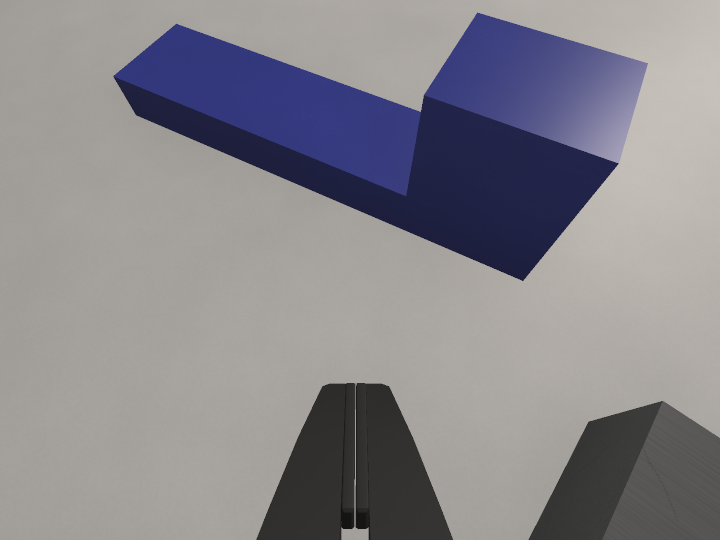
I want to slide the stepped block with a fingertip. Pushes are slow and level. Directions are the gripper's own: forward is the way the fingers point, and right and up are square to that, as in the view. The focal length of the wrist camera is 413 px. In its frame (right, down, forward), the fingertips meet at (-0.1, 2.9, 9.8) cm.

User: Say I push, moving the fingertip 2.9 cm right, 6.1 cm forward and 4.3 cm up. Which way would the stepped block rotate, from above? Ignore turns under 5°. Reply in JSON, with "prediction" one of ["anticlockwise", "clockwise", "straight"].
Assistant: {"prediction": "anticlockwise"}

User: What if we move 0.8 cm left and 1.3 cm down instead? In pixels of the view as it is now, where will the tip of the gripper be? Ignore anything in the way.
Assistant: (324, 429)
